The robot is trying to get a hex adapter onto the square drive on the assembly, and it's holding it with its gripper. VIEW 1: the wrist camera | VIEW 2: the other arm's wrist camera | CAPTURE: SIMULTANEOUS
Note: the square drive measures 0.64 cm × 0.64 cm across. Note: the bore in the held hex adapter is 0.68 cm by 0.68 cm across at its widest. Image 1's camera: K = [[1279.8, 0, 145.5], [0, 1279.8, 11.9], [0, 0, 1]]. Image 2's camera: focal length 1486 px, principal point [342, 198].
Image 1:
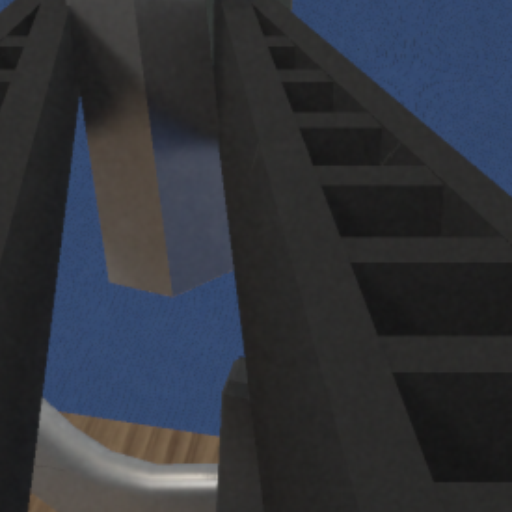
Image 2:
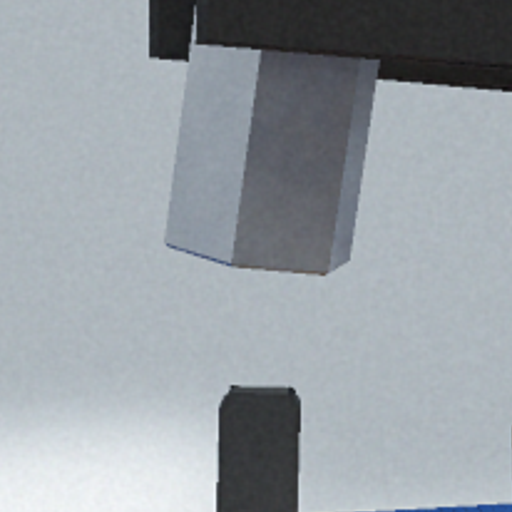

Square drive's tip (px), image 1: [259, 373]
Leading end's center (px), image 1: [171, 257]
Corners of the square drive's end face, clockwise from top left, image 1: [239, 354], [290, 363], [280, 392], [228, 382]
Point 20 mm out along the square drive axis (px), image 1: [270, 191]
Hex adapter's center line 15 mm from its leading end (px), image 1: [153, 124]
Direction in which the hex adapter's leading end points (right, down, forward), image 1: [0.12, 0.92, 0.38]
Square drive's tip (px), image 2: [261, 389]
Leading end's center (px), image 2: [258, 255]
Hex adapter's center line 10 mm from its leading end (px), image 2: [277, 120]
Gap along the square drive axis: 11 mm
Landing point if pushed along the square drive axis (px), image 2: [253, 406]
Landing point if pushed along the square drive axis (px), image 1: [167, 354]
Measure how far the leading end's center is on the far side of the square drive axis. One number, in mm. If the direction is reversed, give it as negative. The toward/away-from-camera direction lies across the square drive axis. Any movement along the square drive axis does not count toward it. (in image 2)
-10
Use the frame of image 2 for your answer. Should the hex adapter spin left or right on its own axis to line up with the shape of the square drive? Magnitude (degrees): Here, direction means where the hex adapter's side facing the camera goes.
Left, 17 degrees
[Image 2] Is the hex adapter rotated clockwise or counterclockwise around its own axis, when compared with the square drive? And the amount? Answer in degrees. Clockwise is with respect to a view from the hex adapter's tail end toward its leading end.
Counterclockwise, 17 degrees
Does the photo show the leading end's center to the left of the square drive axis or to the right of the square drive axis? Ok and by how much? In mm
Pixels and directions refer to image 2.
Left, 1 mm
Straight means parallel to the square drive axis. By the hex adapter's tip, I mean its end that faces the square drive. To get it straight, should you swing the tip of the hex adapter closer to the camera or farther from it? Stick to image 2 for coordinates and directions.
closer
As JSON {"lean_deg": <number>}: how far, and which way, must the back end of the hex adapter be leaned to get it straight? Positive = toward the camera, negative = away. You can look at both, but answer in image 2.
{"lean_deg": -7}
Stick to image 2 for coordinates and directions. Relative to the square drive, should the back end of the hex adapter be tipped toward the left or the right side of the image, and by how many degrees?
Toward the left side, 6 degrees
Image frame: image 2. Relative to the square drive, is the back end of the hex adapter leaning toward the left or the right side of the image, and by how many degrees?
Toward the right side, 6 degrees
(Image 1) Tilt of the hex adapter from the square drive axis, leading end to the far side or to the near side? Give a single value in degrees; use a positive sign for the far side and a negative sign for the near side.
5
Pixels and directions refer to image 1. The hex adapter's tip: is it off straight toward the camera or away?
Away, by 5°.
